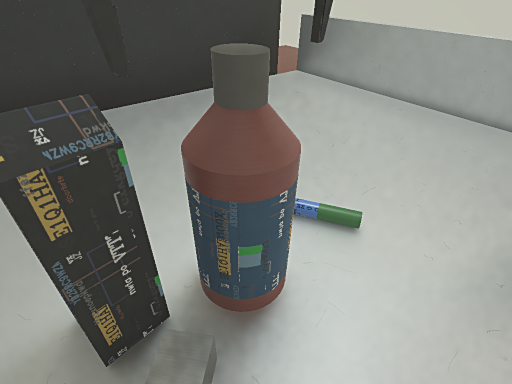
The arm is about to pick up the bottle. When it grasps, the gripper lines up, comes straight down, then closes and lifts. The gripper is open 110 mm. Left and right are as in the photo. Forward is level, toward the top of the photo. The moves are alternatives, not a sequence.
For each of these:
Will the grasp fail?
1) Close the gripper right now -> No
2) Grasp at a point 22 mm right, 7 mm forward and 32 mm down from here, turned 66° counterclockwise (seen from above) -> Yes
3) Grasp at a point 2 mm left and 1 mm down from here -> No
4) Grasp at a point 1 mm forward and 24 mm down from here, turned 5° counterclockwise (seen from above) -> No
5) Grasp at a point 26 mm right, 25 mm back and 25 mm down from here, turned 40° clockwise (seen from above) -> Yes
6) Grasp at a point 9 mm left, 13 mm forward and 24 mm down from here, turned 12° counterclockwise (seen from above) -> Yes
